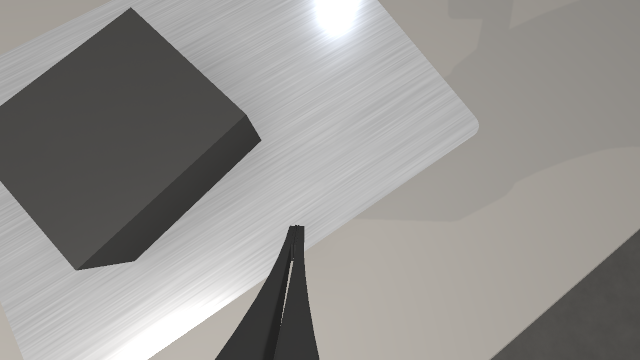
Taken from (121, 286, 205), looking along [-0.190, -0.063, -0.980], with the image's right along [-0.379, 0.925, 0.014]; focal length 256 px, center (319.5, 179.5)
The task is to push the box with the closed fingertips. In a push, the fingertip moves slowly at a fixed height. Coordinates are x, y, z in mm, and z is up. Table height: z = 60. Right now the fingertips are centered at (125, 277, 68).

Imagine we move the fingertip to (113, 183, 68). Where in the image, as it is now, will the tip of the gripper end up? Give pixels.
(151, 146)

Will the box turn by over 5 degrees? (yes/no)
no
